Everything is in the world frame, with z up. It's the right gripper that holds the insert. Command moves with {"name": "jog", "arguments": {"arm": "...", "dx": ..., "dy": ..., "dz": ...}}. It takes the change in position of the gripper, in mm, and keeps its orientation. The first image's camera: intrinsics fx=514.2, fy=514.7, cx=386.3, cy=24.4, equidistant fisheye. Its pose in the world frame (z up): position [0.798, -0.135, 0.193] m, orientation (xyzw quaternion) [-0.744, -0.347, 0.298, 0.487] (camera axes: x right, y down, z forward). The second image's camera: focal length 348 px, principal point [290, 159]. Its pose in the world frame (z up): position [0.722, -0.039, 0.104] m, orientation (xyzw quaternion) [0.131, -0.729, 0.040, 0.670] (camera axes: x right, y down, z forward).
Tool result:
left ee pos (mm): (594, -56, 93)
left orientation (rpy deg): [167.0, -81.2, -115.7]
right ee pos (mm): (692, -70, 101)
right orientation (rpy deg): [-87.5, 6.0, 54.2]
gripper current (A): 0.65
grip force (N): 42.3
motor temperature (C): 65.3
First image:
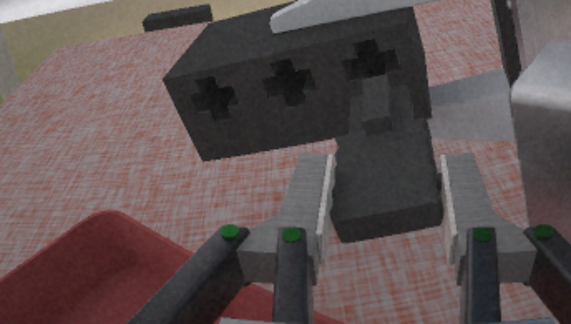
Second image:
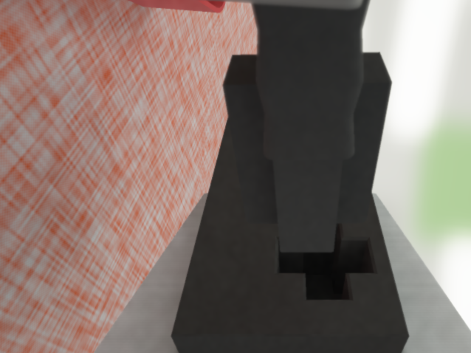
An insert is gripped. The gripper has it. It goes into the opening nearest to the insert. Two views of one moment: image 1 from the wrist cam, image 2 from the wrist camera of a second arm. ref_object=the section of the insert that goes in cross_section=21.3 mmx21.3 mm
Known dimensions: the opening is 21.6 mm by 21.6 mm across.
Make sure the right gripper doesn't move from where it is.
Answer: {"name": "jog", "arguments": {"arm": "right", "dx": 0, "dy": 0, "dz": 0}}
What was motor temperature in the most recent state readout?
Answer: 65.3 C
